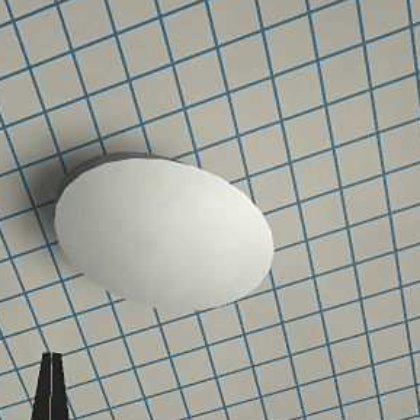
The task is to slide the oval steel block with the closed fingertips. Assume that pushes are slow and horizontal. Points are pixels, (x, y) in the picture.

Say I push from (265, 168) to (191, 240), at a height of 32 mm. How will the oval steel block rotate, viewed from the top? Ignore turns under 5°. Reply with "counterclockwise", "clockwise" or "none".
clockwise
